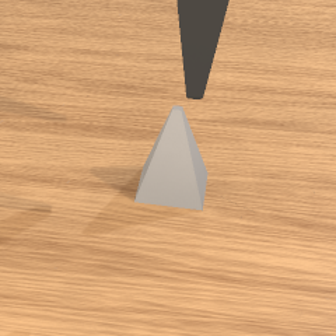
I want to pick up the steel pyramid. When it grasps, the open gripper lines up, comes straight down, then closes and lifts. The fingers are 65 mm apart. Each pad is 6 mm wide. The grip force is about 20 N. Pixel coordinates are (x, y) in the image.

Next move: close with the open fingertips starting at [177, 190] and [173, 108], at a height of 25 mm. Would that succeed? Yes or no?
Yes
